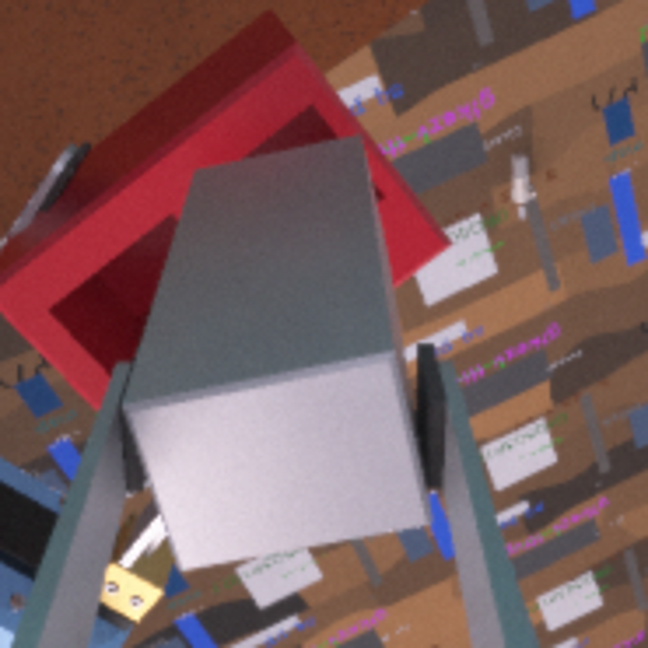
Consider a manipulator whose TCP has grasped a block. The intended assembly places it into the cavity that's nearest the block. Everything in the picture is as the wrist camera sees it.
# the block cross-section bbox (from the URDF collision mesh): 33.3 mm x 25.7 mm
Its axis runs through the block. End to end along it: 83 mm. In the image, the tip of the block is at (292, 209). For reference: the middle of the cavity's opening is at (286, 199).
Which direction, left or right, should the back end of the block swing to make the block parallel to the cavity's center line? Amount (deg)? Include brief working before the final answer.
Leading end at (292, 209)
50 mm back along its center line: (287, 336)
If it were straight, that would be at (326, 306)
The difference has a component of 46.9 px left
At about 6.58 px/mm, that's 46.9 / 6.58 = 7.1 mm
Its back end leans asin(7.1 / 50) = 8° that way, so its leading end points right
=> right, 8 deg

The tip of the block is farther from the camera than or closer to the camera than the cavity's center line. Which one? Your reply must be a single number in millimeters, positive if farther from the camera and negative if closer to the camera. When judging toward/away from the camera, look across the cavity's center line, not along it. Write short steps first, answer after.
Leading end at (292, 209), cavity at (286, 199)
Gap along the axis ≈ 14.2 mm
Pushed straight in, it lands at (285, 190)
Its miss has a component of 9.2 px closer to the camera
Scale that way ≈ 4.48 px/mm
Offset = 9.2 / 4.48 = 2.1 mm
=> -2.1

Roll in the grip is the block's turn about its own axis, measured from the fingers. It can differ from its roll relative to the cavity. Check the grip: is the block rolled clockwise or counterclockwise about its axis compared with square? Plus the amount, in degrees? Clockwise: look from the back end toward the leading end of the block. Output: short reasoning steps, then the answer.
Across its leading end, its midline runs from (215, 226) to (370, 193)
Square in the fingers, that would run from (213, 210) to (372, 209)
So it's rolled about 12° counterclockwise
=> counterclockwise, 12 deg

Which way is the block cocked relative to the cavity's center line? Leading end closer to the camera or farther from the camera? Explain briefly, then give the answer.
Leading end at (292, 209)
50 mm back along its center line: (287, 336)
If it were straight, that would be at (326, 306)
The difference has a component of 16.2 px farther from the camera
At about 6.04 px/mm, that's 16.2 / 6.04 = 2.7 mm
Its back end leans asin(2.7 / 50) = 3° that way, so its leading end points closer to the camera
=> closer

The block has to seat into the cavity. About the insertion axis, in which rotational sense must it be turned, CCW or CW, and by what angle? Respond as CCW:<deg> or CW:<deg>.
CCW:24

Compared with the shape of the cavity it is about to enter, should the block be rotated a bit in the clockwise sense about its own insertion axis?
No
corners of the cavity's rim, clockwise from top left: (184, 202), (312, 103), (385, 197), (261, 292)
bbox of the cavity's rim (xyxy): [184, 103, 385, 292]
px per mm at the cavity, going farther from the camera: 4.5
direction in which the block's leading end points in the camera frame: [-0.01, -0.35, 0.94]
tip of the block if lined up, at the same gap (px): (293, 220)
